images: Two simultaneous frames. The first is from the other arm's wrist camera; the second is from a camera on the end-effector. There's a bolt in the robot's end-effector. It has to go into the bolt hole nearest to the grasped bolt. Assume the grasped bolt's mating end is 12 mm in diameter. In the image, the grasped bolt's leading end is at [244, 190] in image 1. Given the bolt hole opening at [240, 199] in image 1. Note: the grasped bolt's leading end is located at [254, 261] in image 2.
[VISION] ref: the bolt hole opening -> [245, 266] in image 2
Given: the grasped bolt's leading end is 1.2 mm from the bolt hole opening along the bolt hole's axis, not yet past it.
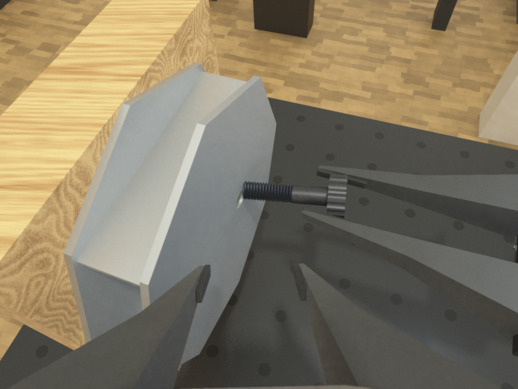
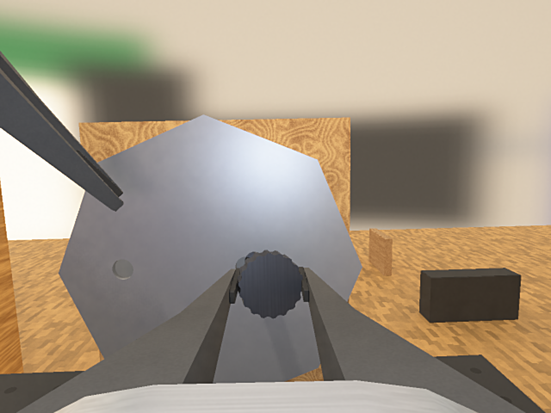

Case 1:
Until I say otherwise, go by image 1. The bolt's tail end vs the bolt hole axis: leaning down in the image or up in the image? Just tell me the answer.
up
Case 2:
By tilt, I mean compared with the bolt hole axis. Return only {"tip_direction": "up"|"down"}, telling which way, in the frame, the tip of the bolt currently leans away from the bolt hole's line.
{"tip_direction": "down"}
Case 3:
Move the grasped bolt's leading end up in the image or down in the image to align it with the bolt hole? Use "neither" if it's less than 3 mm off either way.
down
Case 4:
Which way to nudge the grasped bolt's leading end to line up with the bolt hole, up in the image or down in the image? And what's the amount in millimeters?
down, 6 mm
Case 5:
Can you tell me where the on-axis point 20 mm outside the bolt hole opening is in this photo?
[269, 208]
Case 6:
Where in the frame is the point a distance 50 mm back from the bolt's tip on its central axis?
[322, 196]
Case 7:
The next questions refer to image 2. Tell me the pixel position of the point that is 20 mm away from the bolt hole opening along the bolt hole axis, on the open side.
[243, 277]
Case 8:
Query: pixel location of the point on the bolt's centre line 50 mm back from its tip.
[266, 278]
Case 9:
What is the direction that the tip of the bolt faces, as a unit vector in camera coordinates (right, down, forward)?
[-0.17, -0.02, 0.98]
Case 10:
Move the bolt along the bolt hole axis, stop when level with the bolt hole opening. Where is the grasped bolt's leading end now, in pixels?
[254, 260]
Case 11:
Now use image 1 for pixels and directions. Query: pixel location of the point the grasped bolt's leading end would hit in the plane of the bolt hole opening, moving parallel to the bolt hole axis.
[242, 189]
